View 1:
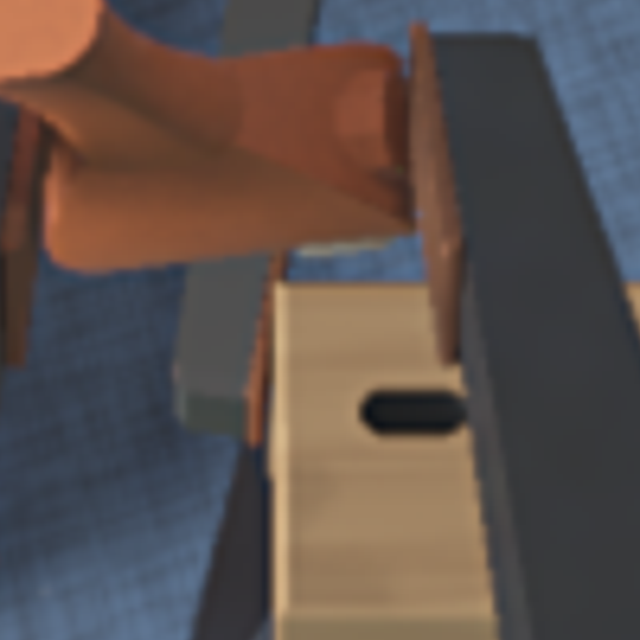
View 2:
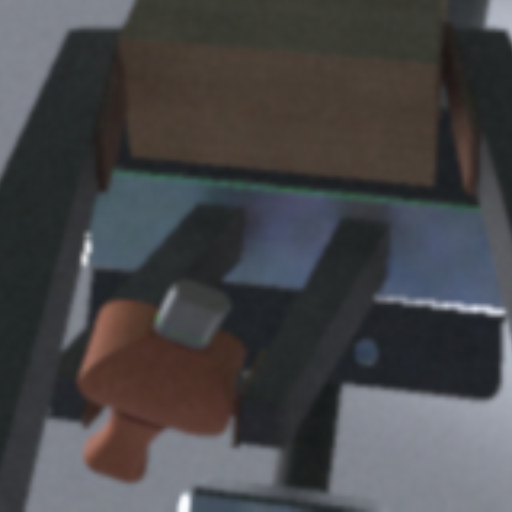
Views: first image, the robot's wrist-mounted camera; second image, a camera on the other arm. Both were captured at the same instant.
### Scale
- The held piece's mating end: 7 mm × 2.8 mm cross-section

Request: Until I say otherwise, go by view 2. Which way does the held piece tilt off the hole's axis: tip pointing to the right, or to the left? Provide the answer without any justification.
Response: Right
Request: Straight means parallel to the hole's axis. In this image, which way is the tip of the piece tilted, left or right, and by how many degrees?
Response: Right, 17 degrees
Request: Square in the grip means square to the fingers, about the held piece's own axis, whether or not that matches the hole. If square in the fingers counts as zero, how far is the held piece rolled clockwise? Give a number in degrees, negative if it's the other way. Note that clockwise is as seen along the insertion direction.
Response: -2
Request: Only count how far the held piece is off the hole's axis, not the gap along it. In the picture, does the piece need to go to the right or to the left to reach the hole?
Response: It needs to go to the right.
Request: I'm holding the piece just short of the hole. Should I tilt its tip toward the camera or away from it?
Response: Away from the camera.
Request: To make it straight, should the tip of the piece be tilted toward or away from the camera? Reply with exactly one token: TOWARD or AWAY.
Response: AWAY
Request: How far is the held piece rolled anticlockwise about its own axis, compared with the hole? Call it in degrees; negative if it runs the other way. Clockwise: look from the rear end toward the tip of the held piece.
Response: 0
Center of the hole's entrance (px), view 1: (413, 412)
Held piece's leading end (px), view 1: (347, 230)
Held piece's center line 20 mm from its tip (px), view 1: (229, 158)
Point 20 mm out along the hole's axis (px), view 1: (431, 305)
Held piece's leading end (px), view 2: (201, 296)
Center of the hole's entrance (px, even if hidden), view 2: (237, 107)
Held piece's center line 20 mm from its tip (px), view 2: (162, 370)
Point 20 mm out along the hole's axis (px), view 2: (246, 240)
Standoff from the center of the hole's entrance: 28.2 mm
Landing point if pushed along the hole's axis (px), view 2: (185, 113)
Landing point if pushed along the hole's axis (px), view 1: (333, 388)
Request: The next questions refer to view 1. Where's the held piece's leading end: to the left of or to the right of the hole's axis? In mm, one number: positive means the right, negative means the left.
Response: -5.6
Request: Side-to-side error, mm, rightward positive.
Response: -5.6 mm
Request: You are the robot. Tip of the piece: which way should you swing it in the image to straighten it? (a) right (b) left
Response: b
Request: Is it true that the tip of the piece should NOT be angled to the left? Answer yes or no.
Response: no
